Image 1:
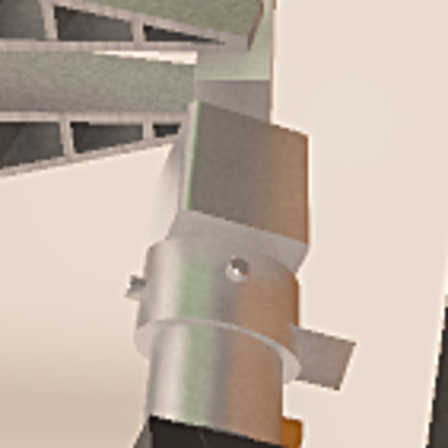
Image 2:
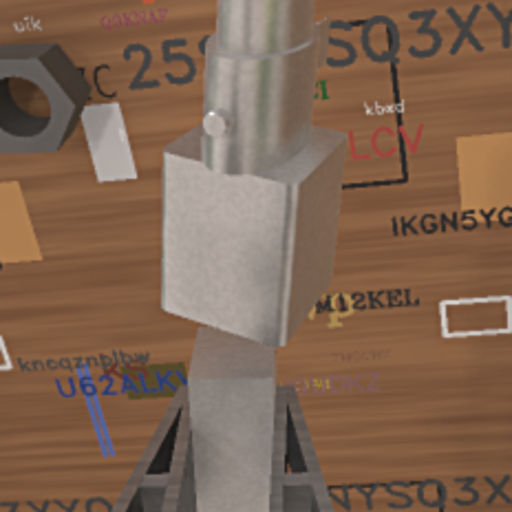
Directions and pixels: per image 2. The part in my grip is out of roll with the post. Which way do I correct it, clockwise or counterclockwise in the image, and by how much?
Counterclockwise, by 23°.
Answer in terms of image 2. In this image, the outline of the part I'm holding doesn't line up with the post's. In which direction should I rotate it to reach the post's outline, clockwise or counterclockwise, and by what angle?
Counterclockwise, 23°.
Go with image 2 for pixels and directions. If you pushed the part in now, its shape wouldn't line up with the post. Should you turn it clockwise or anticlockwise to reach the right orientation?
Turn it anticlockwise.
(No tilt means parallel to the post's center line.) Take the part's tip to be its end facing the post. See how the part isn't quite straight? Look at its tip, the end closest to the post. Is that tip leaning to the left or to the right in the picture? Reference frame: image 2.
Left
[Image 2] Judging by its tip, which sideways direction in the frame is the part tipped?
Left
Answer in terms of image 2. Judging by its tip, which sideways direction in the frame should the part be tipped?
Right
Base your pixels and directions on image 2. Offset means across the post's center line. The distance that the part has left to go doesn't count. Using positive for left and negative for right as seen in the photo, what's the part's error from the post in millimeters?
-2.6 mm
